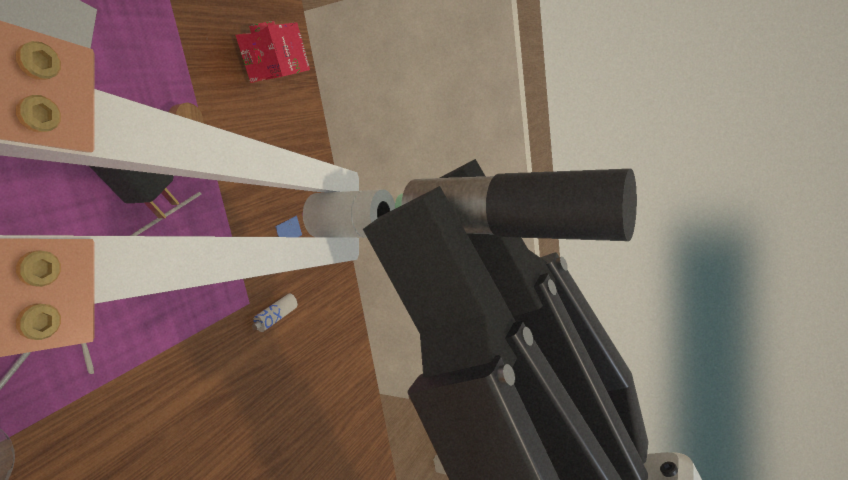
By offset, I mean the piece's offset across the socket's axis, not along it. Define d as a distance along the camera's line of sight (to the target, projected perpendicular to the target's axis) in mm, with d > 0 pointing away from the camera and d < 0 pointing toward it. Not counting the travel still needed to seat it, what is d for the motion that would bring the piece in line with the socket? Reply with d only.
-0.8
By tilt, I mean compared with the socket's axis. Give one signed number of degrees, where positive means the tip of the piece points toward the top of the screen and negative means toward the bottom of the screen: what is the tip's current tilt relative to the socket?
2
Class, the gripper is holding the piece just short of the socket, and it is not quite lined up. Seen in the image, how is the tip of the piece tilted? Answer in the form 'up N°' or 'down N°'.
up 2°
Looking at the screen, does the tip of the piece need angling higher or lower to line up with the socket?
Lower
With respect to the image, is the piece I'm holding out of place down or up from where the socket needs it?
up
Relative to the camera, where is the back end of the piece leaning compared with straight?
Toward the camera
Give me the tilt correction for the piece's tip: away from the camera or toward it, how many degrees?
Toward the camera, 4°
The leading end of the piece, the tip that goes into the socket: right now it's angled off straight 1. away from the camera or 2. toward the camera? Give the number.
1
